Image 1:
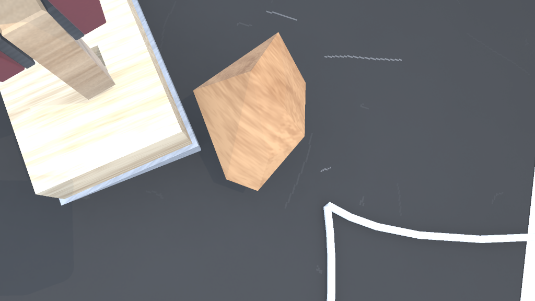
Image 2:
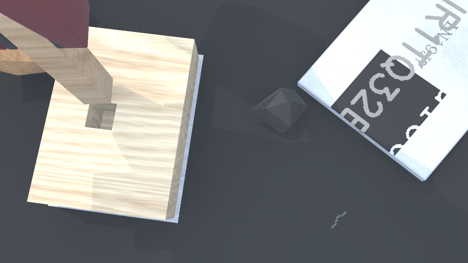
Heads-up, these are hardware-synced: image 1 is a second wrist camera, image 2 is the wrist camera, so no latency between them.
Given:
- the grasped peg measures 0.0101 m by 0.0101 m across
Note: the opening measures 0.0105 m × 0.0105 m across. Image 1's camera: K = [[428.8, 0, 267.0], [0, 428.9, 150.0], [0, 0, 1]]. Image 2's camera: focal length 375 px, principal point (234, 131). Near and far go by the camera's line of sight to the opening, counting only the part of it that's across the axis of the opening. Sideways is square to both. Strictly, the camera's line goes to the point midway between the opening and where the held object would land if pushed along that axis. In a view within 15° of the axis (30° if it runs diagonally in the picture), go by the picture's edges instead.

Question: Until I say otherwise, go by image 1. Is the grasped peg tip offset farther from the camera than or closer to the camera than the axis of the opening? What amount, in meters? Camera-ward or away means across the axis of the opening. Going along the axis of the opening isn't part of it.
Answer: 0.0078 m closer
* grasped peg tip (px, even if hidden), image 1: (94, 79)
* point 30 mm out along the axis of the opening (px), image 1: (43, 22)
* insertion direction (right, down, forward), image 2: [0.01, 0.19, 0.98]
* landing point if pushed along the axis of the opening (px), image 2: (102, 94)
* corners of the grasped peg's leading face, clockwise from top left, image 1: (76, 75), (99, 62), (113, 84), (89, 97)

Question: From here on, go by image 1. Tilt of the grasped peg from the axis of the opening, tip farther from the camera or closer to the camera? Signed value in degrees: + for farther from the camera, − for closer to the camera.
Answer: 7

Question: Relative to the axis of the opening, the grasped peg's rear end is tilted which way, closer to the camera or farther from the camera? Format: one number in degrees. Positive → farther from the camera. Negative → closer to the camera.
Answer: -7

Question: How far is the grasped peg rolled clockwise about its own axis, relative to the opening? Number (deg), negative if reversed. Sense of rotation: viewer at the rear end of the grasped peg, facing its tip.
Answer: -9

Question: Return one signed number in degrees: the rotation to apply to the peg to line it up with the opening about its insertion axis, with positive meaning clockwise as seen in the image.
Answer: 9
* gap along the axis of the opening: 0.0036 m
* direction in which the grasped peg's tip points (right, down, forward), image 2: [0.05, 0.30, 0.95]
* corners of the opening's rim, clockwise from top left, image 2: (90, 100), (117, 103), (111, 130), (84, 126)
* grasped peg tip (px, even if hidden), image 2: (99, 91)
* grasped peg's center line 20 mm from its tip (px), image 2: (75, 67)
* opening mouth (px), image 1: (88, 64)
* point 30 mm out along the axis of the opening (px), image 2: (66, 92)
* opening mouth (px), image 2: (100, 115)

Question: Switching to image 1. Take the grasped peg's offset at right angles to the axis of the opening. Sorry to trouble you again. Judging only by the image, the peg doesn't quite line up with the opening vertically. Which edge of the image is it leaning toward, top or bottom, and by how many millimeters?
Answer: Bottom, 2.5 mm

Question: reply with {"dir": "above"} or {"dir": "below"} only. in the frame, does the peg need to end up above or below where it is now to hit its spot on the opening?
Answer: {"dir": "above"}
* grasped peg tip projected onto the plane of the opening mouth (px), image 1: (99, 83)

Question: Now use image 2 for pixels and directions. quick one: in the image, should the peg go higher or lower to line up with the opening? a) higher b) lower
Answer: b
